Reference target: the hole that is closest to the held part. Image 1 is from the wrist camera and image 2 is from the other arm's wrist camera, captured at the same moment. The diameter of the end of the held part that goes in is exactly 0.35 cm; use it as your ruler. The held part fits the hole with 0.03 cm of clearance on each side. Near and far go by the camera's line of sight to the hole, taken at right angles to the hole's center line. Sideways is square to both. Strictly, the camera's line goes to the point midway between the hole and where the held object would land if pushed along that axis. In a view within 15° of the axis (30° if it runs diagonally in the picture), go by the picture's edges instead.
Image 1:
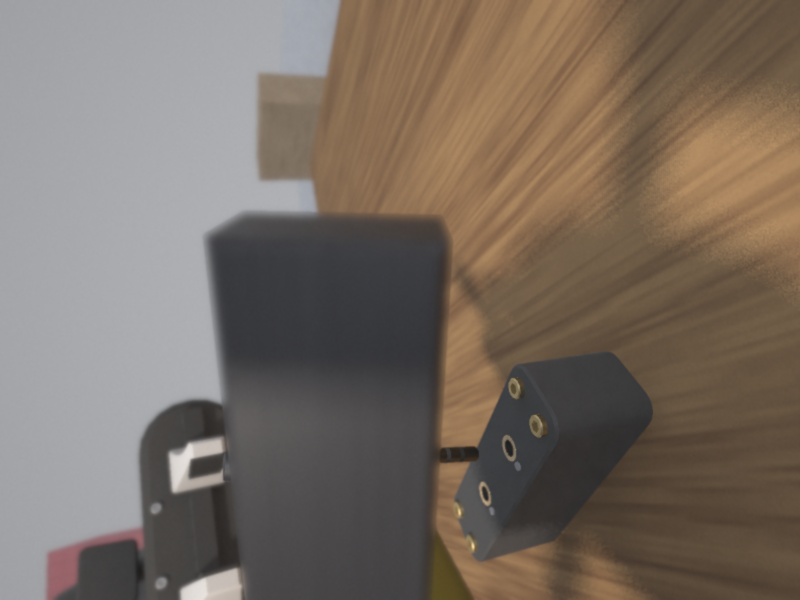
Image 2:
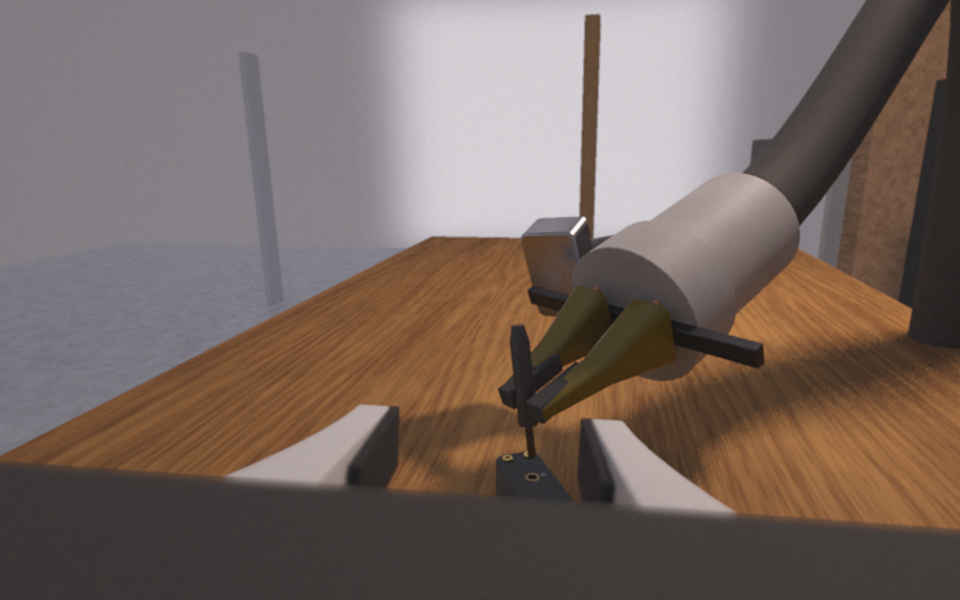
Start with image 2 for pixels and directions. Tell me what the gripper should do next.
Swing the held part's tail end 6.4 degrees right and 8.5 degrees toward the camera, pivoting on its tip. Move the held part 0.8 mm toward the camera. Then slide it straight in.
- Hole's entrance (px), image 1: [509, 448]
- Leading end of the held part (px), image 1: [476, 453]
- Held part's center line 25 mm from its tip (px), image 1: [376, 458]
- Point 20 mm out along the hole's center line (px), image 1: [432, 464]
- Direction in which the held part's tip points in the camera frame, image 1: [0.92, 0.08, 0.39]
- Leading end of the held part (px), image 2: [532, 456]
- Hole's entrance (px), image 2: [532, 477]
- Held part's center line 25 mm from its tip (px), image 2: [525, 398]
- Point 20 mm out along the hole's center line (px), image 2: [532, 433]
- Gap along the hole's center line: 9.1 mm
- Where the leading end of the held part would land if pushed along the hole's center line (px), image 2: [531, 476]
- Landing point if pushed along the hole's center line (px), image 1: [510, 446]
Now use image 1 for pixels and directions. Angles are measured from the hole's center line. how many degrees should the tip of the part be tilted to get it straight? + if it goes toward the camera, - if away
+7.9°
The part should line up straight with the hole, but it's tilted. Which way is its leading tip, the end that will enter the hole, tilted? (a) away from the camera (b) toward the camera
a
